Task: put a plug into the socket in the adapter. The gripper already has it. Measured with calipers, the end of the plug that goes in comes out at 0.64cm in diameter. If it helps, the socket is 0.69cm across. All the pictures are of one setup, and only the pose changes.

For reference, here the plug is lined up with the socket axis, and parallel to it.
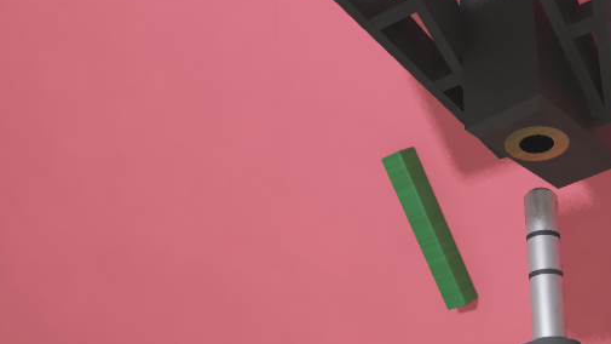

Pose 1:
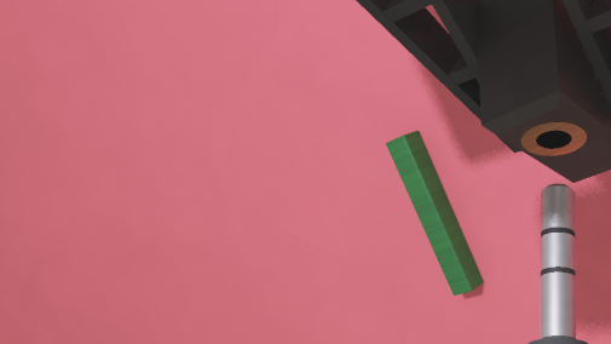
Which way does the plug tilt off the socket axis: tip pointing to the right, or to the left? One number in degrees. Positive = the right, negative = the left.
+4

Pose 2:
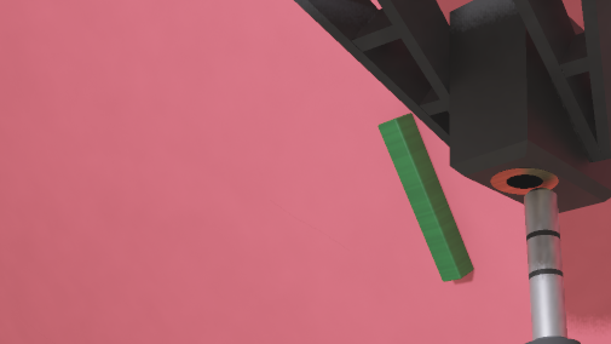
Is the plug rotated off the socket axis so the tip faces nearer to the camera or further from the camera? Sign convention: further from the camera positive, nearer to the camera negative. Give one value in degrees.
+6
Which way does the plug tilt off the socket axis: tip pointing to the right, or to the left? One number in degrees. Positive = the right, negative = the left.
-2

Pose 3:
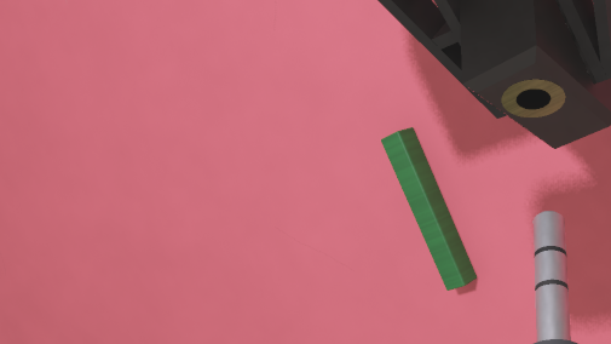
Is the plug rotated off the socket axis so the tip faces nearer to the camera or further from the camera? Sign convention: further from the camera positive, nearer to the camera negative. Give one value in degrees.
+11
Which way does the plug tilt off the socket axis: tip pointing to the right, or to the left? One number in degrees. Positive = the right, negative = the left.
+2

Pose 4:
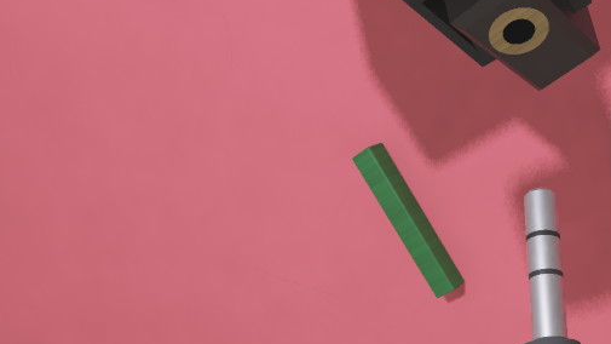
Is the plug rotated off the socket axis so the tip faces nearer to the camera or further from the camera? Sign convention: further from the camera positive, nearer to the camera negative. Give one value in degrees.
-2
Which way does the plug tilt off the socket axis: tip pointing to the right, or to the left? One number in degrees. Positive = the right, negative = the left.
+9

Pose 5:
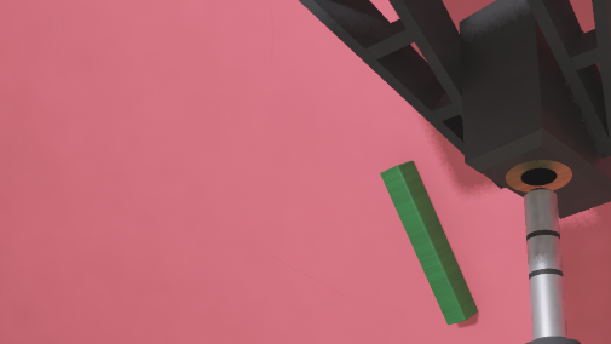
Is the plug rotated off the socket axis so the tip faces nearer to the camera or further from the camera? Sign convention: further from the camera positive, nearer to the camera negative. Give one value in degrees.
0
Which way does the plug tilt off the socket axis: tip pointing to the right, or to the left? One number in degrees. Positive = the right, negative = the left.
0

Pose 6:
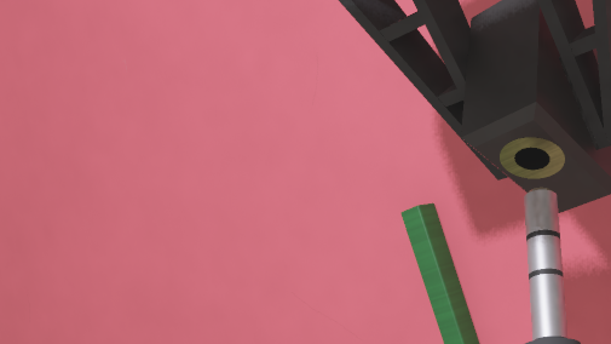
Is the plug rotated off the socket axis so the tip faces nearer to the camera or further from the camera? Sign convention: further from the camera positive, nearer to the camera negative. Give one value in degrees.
-8
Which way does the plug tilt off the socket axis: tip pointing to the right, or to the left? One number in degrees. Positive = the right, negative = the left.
-5

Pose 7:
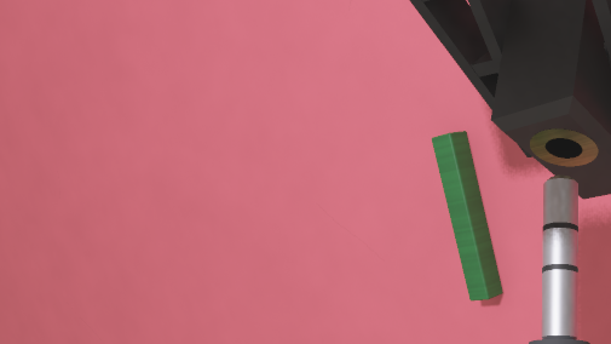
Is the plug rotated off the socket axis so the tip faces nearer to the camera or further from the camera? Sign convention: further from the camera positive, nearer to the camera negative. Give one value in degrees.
-7
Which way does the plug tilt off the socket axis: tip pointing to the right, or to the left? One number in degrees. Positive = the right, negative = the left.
-7
